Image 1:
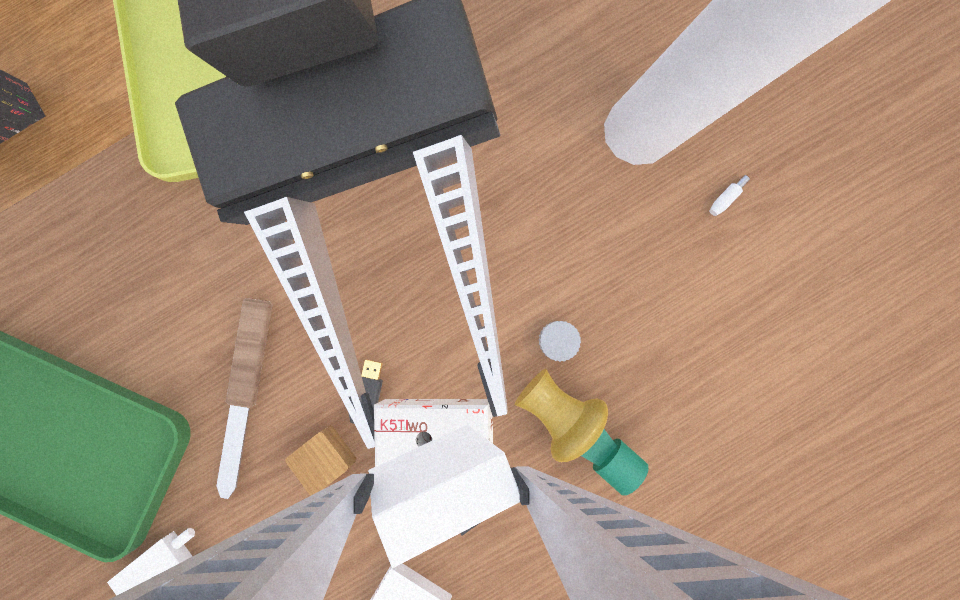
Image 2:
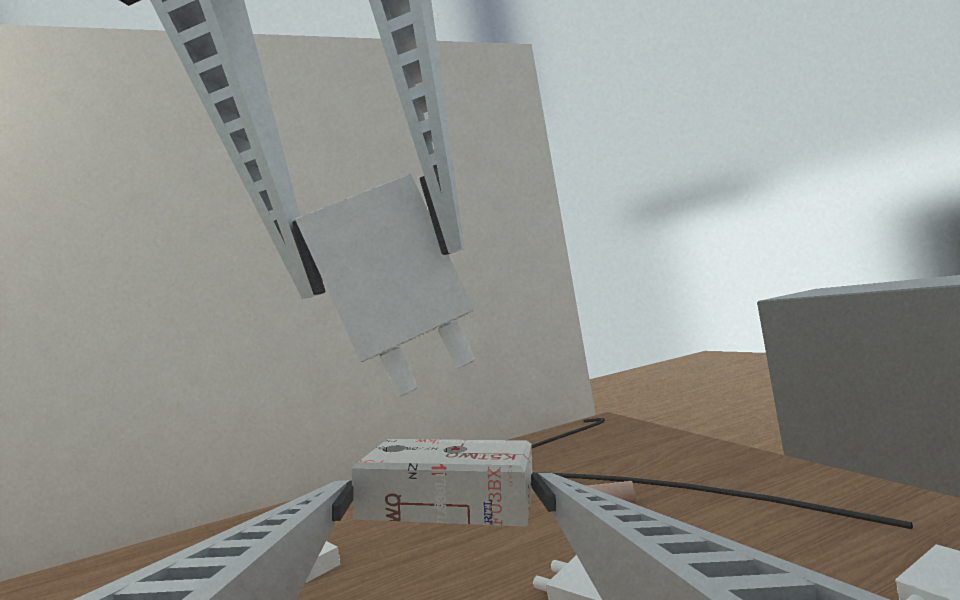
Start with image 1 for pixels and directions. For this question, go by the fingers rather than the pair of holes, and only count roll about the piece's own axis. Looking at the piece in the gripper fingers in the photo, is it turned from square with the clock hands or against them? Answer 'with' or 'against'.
against

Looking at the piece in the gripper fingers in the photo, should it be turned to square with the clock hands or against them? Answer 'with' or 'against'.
with

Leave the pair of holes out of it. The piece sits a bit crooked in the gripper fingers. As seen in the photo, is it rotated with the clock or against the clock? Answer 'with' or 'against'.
against

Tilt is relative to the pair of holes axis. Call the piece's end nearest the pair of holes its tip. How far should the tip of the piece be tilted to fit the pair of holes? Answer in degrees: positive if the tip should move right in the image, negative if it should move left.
+22.6°

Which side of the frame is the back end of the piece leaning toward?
Right

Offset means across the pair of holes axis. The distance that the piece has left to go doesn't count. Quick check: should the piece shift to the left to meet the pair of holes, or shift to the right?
It should shift to the right.

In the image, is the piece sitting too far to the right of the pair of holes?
No

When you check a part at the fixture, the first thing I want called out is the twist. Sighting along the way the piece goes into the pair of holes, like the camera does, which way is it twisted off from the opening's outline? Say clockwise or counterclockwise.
counterclockwise

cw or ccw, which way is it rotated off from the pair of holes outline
ccw

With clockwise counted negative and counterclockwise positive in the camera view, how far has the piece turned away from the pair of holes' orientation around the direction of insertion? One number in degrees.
+20.3°

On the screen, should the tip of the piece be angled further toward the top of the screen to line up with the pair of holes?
Yes

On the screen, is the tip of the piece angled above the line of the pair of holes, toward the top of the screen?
No

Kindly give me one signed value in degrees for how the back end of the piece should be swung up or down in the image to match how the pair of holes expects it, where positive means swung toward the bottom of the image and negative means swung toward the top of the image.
+3.3°
